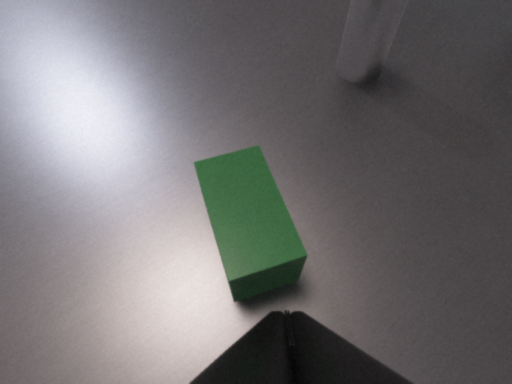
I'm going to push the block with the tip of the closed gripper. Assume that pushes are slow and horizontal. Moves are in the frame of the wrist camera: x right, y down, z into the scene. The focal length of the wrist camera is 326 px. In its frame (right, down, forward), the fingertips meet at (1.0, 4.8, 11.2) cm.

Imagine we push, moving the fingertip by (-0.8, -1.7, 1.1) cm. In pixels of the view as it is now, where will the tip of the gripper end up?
(263, 274)

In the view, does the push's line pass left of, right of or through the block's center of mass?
Through it

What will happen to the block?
It slides along with almost no turn.

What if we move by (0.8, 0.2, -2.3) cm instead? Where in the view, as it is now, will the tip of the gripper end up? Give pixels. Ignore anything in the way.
(324, 377)

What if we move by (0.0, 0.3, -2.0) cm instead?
(292, 370)
